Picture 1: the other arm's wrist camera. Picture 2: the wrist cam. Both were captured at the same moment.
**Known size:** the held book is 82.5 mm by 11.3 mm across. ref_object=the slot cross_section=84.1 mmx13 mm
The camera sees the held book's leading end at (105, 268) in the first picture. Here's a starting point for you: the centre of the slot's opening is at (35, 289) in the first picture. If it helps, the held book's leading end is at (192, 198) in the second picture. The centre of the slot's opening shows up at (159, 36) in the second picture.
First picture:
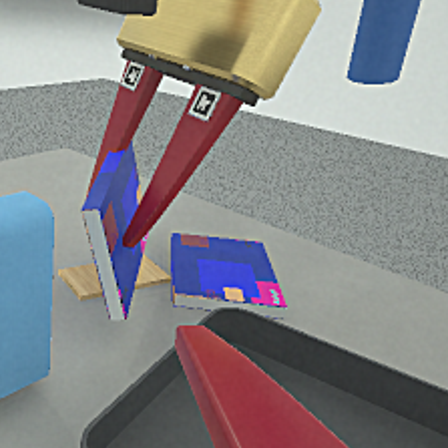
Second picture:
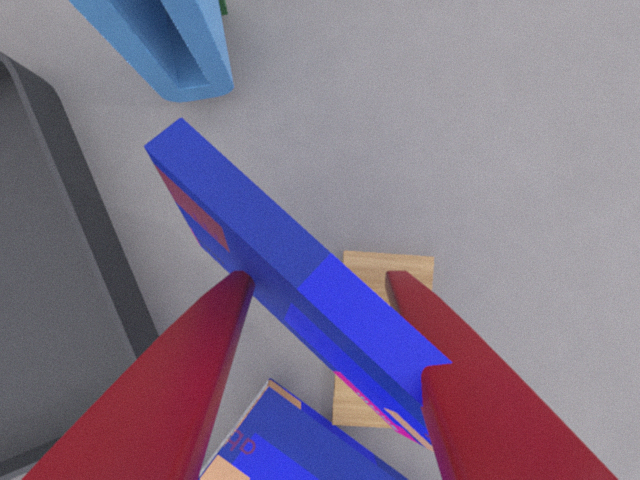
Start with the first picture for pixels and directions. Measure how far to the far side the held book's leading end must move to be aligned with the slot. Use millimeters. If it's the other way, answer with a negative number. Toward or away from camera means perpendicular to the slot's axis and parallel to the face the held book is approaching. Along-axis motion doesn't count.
-2
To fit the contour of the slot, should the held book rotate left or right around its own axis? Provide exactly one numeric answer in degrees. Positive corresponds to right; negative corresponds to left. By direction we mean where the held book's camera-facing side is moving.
13
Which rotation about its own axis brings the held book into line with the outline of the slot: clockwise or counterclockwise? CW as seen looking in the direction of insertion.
counterclockwise
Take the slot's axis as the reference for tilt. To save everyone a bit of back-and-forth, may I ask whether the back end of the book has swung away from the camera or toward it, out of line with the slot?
Away
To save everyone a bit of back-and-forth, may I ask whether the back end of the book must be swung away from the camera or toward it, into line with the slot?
Toward
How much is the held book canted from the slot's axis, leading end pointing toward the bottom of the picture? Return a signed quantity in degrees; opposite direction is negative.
28
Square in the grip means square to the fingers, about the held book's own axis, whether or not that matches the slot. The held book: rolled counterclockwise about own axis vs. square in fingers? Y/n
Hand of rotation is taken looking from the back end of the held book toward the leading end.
no
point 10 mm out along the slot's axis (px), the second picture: (164, 66)
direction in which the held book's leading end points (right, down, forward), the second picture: [-0.74, -0.67, 0.10]
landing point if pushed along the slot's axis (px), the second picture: (163, 41)
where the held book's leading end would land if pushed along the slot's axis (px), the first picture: (34, 294)
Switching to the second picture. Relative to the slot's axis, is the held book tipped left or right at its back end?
right
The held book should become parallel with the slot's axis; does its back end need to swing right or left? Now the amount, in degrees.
33° left
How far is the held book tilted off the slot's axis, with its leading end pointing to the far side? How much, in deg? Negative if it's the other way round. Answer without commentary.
19
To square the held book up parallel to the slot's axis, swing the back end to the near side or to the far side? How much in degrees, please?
19° to the far side
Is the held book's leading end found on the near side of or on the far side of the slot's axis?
far side
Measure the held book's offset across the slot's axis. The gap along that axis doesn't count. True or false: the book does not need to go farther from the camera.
True
